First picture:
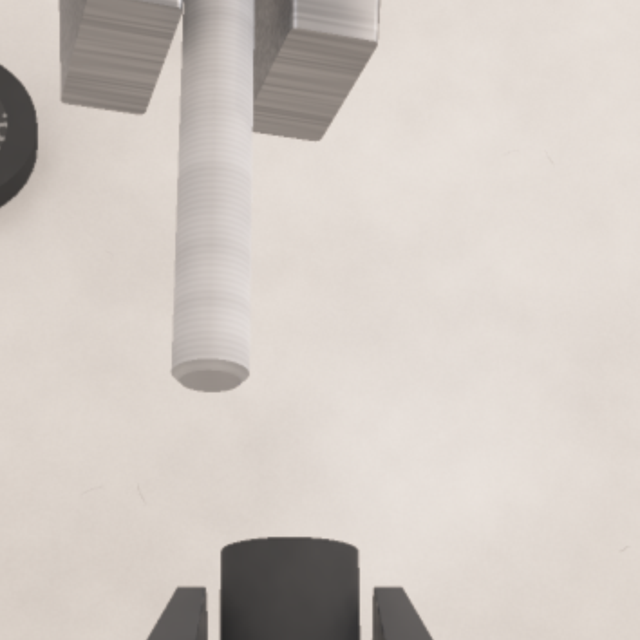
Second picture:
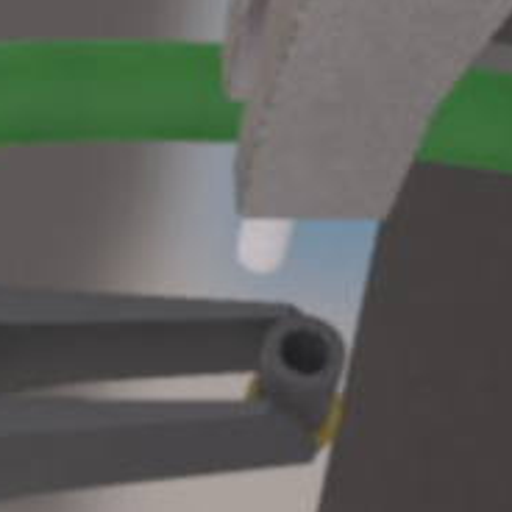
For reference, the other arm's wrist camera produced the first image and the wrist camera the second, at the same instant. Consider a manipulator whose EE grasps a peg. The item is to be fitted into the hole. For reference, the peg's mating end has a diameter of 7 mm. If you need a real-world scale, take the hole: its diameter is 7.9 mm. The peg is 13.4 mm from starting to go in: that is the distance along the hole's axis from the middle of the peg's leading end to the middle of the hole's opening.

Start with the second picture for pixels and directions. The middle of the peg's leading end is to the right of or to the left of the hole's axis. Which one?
Left
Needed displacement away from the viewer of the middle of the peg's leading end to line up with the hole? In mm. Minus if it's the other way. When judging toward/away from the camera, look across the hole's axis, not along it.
-7.2
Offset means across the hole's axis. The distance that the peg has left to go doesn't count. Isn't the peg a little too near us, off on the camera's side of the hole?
No
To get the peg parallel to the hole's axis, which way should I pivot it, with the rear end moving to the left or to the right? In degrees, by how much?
Left, 2 degrees
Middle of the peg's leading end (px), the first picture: (210, 381)
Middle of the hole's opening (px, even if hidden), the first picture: (289, 551)
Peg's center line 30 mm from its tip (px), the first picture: (216, 92)
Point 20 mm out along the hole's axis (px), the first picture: (289, 349)
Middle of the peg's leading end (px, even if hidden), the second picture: (259, 255)
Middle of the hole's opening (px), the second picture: (305, 350)
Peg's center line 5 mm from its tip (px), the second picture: (264, 238)
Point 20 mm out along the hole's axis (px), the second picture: (320, 287)
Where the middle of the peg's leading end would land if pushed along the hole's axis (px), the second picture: (252, 298)
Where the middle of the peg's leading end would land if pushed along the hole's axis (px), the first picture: (207, 528)
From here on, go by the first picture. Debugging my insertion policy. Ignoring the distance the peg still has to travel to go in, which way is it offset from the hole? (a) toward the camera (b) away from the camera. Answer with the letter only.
a
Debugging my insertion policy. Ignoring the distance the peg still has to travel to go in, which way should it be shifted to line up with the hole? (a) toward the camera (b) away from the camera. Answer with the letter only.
b
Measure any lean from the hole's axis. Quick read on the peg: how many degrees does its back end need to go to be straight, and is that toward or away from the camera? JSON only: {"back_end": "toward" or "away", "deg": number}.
{"back_end": "toward", "deg": 2}
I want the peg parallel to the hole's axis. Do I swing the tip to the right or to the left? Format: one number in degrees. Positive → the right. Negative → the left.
0
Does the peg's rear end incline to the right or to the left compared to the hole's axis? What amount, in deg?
0 degrees
